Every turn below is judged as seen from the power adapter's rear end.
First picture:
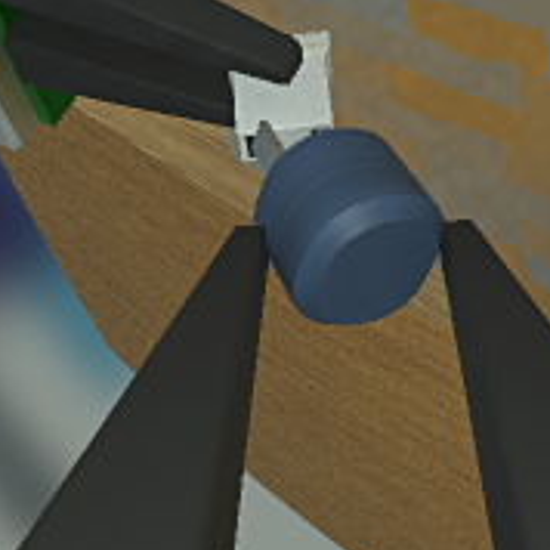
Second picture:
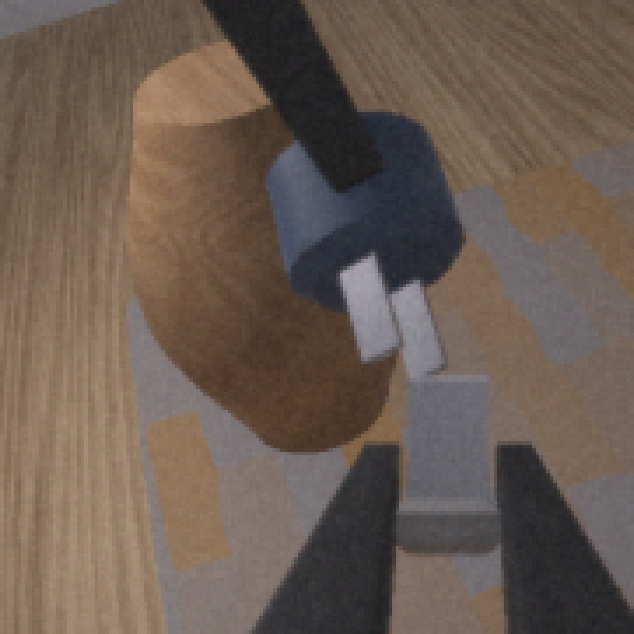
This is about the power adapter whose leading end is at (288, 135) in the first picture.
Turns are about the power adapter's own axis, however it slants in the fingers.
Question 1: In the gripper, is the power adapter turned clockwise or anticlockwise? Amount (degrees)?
Clockwise, 23°
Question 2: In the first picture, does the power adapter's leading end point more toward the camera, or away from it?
Away
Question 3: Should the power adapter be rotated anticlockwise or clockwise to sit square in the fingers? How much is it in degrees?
Anticlockwise, 23°
